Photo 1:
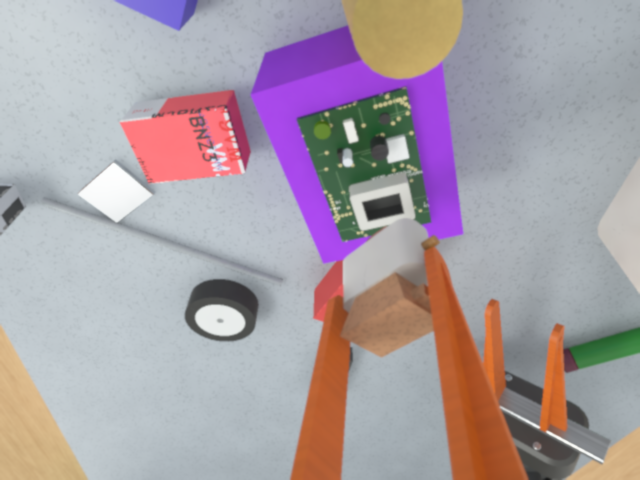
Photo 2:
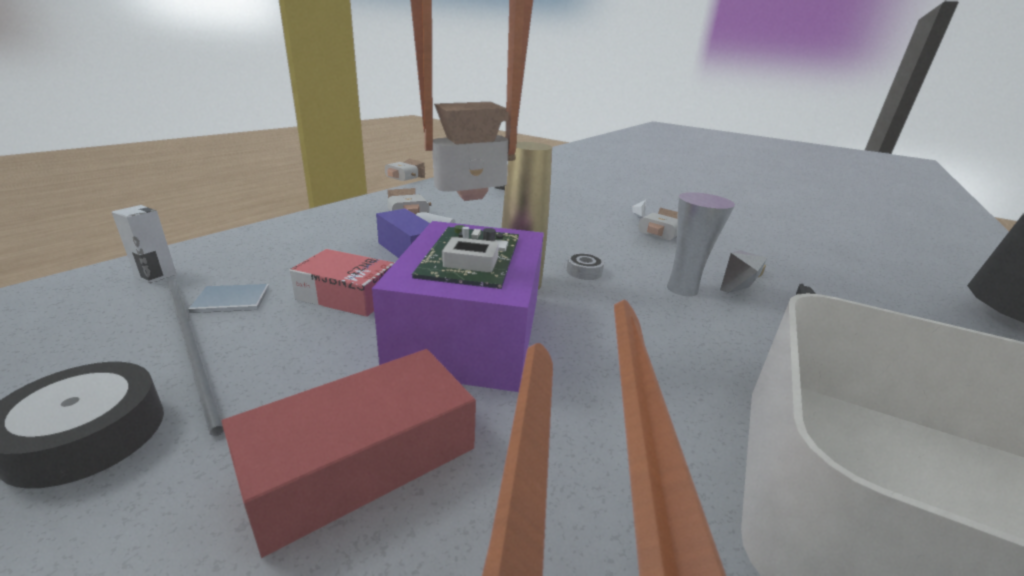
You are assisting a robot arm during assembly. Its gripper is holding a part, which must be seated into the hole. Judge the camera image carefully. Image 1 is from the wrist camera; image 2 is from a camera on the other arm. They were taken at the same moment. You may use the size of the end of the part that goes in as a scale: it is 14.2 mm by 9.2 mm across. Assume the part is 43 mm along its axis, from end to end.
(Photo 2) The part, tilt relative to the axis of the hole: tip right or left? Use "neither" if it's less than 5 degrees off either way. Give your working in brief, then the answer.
Tip at (471, 198)
30 mm back along its center line: (470, 135)
If it were straight, that would be at (472, 135)
The difference has a component of 2.5 px left
At about 2.17 px/mm, that's 2.5 / 2.17 = 1.2 mm
Its rear end leans asin(1.2 / 30) = 2° that way, so its tip points right
So: neither

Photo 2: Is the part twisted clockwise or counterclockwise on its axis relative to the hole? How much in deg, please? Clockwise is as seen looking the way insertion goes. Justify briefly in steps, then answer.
Across its tip, its midline runs from (462, 199) to (480, 197)
Matched to the hole, that would run from (462, 197) to (480, 198)
So it's rolled about 32° counterclockwise
So: Counterclockwise, 32 degrees

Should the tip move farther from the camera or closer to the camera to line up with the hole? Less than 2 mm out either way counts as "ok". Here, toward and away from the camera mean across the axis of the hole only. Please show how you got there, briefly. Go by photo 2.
Photo 2: tip at (471, 198), hole at (471, 246)
Photo 1: tip at (382, 236), hole at (383, 207)
Let g be the gap along the axis, d the offset away from photo 2's camera, and s the offset to the right in photo 2
s ≈ -0.5 mm
In photo 2 it looks 23.9 mm out along the axis: 0.92 g + 0.39 d = 23.9
In photo 1 it looks 10.8 mm out along the axis: 0.61 g - 0.76 d - 0.23 s = 10.8
Solving: g = 23.8 mm, d = 5.1 mm
So: Closer

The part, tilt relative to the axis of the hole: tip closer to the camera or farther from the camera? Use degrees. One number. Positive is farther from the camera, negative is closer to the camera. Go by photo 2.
3

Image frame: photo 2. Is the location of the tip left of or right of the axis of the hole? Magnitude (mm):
Left, 0.5 mm

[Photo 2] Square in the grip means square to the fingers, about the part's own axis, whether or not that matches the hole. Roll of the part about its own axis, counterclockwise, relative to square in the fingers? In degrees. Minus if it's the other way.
12
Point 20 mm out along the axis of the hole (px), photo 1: (387, 237)
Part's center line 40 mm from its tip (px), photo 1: (391, 322)
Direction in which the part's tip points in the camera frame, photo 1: [0.03, -0.70, 0.71]
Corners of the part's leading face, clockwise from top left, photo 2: (460, 197), (478, 195), (482, 199), (464, 201)
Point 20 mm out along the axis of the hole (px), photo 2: (472, 208)
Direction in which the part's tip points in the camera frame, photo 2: [-0.03, 0.86, 0.51]
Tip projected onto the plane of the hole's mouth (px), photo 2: (470, 242)
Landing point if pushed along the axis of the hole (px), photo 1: (377, 199)
